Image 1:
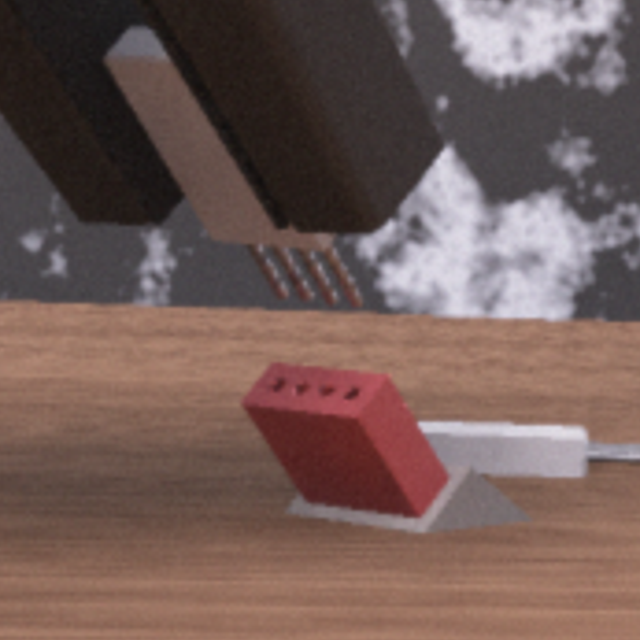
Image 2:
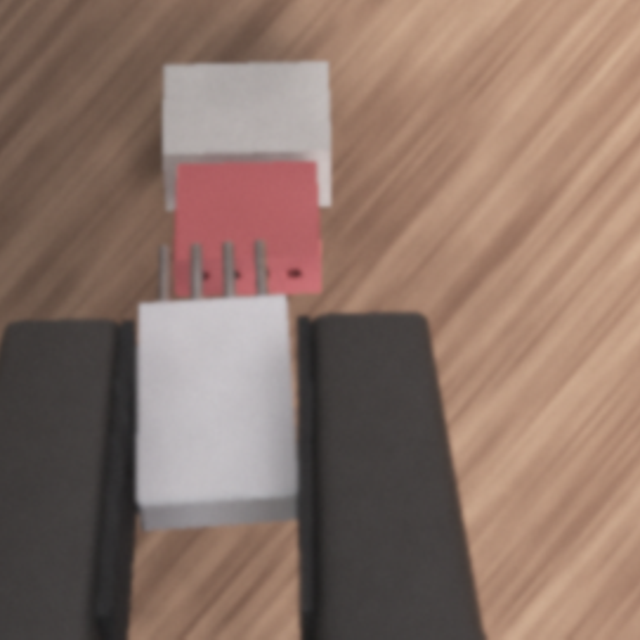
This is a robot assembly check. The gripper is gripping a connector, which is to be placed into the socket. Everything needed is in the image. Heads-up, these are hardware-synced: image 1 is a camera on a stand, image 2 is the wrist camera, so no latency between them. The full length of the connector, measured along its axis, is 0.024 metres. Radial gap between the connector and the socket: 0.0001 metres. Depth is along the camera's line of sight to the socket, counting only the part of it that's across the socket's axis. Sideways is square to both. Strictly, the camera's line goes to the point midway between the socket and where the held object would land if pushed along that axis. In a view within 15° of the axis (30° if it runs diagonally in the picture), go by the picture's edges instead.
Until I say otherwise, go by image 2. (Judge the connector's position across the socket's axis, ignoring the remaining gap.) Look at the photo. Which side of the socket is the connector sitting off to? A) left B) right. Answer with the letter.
A

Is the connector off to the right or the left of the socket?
It's off to the left.

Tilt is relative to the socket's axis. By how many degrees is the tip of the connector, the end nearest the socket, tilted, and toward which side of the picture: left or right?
2° to the left

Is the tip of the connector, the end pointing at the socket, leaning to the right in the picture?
No

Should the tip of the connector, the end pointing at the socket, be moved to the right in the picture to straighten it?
Yes

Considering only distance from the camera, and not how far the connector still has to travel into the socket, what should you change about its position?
Move it farther from the camera

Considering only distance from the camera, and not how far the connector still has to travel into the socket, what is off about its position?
It is too close to the camera
